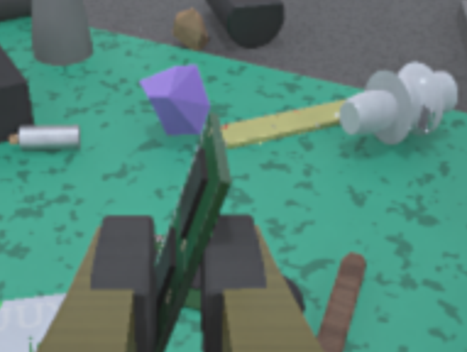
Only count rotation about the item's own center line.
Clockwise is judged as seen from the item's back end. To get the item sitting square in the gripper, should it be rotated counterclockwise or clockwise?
counterclockwise
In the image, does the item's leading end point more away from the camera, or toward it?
away
